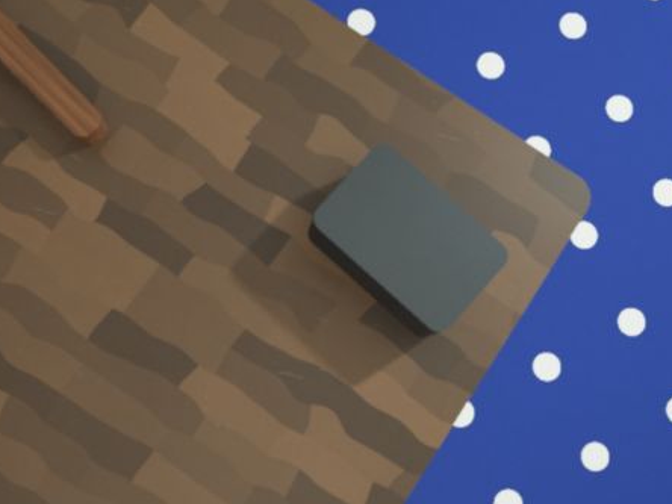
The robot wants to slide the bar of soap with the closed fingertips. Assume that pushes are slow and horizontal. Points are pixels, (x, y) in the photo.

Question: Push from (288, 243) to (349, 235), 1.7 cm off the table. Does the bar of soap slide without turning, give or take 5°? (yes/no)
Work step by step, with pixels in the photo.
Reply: In the photo, it goes mostly right.
The center of mass is at (404, 243).
The push's line passes above the center of mass.
Pushing right, above the center of mass, turns it clockwise.
Answer: no
